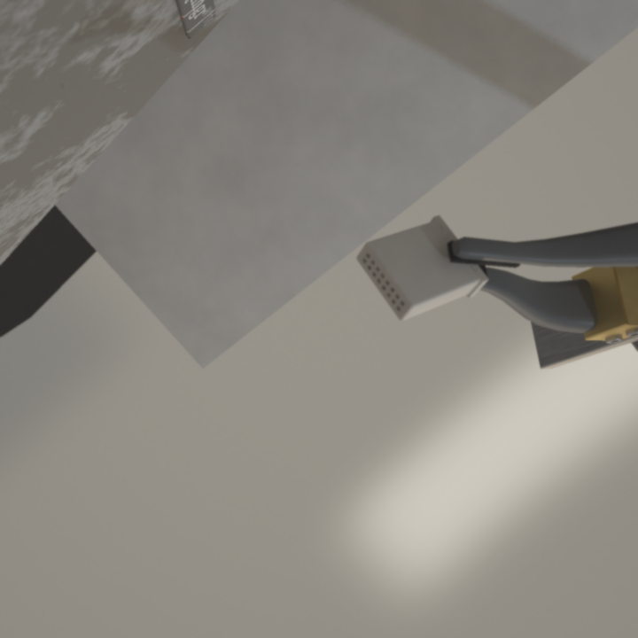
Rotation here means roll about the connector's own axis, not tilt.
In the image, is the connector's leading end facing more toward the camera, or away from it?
toward
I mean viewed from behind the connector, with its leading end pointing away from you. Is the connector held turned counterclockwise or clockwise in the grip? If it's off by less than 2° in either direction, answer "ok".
clockwise
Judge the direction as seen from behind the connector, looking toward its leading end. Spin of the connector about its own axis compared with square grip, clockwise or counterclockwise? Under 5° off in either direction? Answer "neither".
clockwise
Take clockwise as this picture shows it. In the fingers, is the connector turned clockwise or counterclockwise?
counterclockwise
